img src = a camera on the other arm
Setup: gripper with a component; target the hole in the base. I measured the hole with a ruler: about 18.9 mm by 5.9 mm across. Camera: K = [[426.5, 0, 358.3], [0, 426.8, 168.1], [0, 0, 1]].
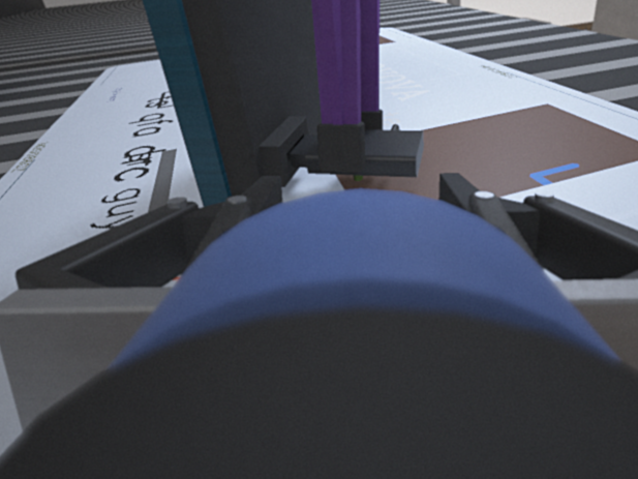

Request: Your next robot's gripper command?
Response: It's lined up and straight, so push it straight in.
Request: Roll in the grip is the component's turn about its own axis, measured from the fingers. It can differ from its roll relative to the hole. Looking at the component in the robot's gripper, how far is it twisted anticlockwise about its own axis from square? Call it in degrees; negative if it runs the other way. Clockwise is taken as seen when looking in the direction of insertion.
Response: +13
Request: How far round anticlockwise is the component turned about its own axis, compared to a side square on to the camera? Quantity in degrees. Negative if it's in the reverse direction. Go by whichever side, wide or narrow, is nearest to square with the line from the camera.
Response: +25
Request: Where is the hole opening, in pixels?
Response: (296, 150)
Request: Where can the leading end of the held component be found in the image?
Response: (299, 150)
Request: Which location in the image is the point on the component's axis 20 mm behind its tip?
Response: (348, 151)
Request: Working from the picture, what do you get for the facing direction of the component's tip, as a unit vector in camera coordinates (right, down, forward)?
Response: [-0.97, -0.03, 0.24]
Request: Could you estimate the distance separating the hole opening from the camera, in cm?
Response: 16.8 cm
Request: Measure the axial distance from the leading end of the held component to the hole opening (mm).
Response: 1.1
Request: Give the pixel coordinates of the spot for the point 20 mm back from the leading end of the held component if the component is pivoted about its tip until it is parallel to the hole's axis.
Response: (348, 151)
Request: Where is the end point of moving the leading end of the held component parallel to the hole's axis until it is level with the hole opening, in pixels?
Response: (296, 150)
